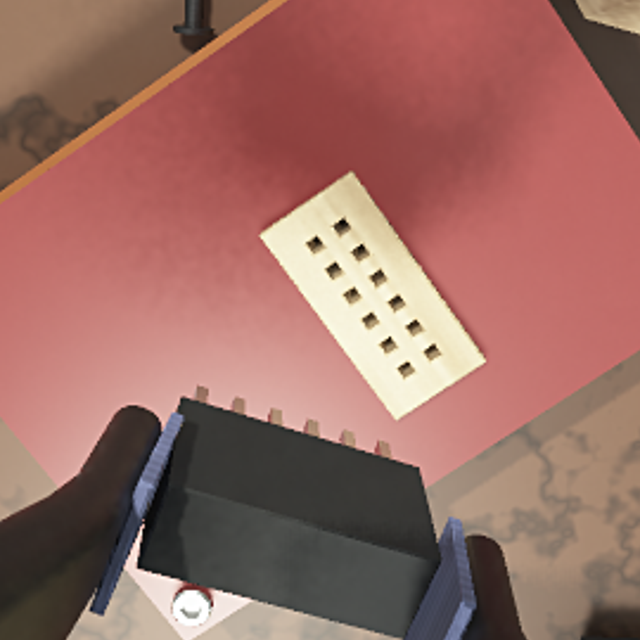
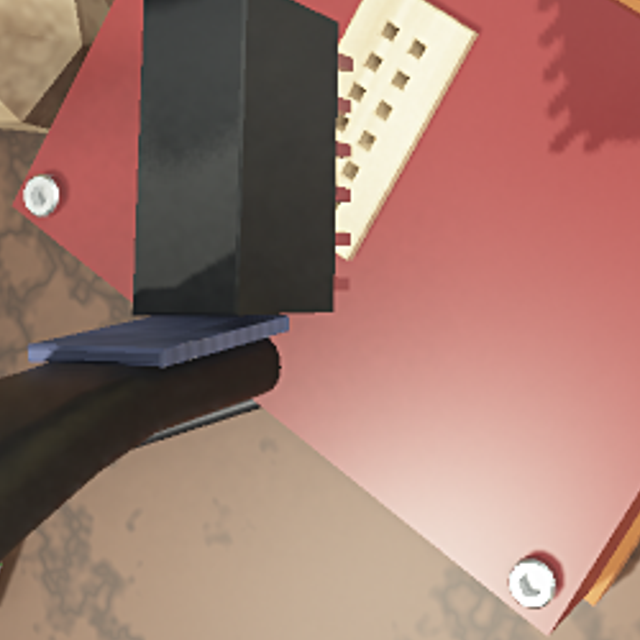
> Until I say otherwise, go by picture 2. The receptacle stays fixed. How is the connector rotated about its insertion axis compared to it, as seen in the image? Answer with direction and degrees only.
counterclockwise 34 degrees
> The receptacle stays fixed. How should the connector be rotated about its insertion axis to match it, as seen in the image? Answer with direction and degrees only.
clockwise 34 degrees
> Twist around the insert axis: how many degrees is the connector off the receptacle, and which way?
34°, counterclockwise
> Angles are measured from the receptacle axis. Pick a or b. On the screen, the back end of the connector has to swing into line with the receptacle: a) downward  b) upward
a
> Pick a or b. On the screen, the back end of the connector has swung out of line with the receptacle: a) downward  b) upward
b
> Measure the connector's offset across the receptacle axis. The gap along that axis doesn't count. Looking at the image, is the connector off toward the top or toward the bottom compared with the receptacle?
It's off toward the bottom of the image.
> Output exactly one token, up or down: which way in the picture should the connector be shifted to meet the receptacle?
up
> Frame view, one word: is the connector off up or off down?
down
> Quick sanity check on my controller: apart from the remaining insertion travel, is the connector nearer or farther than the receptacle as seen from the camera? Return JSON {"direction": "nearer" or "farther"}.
{"direction": "nearer"}
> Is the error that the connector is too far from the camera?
No
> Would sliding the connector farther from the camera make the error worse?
No
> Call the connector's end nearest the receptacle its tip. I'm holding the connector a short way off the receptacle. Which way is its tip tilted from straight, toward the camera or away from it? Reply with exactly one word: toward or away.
away
